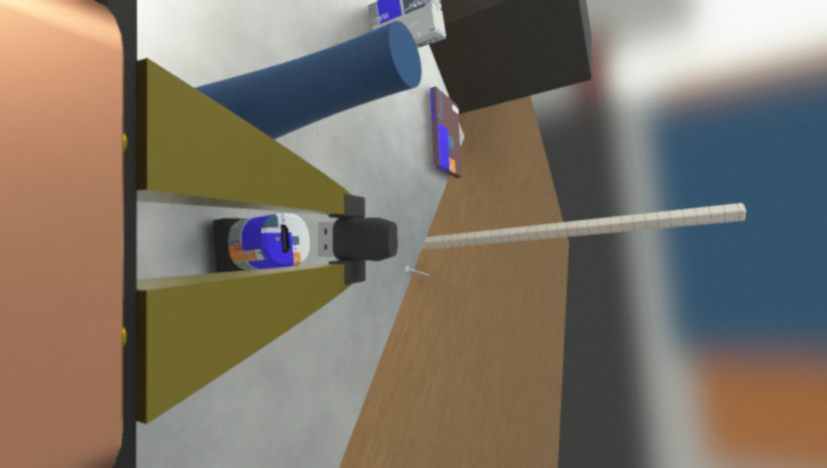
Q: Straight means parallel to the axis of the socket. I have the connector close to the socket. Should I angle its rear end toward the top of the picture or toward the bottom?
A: Top
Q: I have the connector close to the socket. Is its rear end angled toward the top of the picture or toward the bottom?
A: Bottom
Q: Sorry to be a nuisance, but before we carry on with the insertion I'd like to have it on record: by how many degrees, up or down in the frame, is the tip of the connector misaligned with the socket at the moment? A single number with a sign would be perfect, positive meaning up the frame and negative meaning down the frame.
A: +5°
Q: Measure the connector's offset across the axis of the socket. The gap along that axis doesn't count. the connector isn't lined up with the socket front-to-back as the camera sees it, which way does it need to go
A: back, away from the camera
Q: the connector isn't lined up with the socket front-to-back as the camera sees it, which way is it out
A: forward, toward the camera
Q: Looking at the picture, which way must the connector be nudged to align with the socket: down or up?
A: Up
